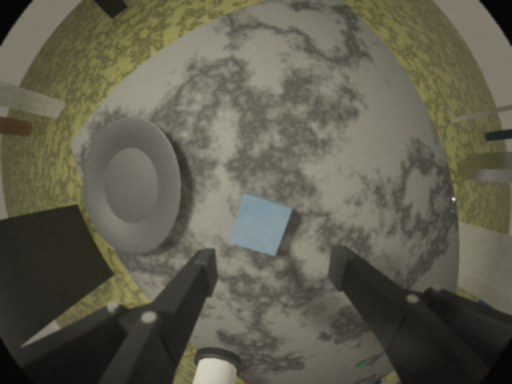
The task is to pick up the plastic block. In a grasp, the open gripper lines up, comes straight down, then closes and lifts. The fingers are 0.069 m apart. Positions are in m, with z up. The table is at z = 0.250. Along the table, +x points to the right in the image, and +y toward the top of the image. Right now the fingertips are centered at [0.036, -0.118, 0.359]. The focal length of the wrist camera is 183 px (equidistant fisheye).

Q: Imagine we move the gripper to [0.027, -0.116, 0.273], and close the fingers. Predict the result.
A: It's held firmly, and lifts cleanly.

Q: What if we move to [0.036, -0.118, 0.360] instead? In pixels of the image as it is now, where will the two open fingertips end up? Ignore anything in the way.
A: [216, 265] and [329, 261]

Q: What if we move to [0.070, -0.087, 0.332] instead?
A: [271, 207] and [359, 205]

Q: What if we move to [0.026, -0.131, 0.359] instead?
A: [204, 281] and [312, 280]
